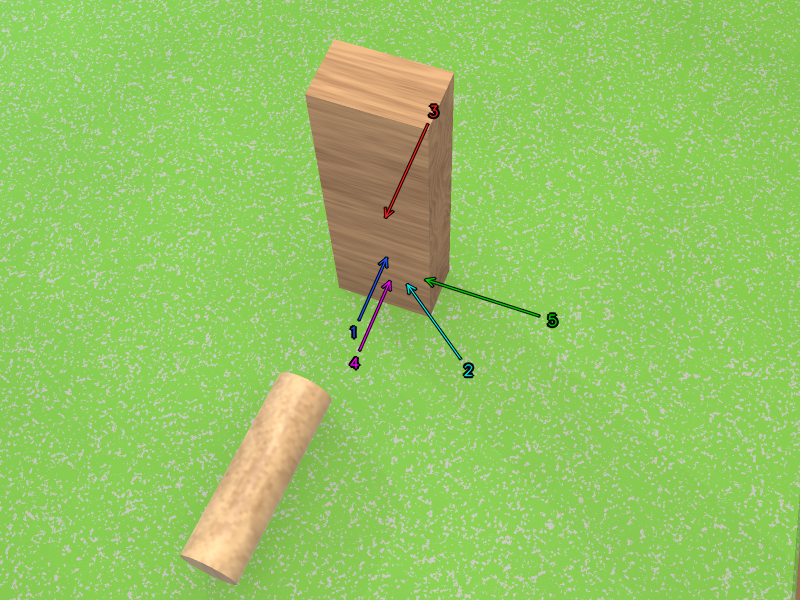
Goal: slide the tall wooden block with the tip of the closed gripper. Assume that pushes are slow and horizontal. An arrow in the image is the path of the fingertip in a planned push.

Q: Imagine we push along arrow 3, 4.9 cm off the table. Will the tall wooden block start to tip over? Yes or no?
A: Yes
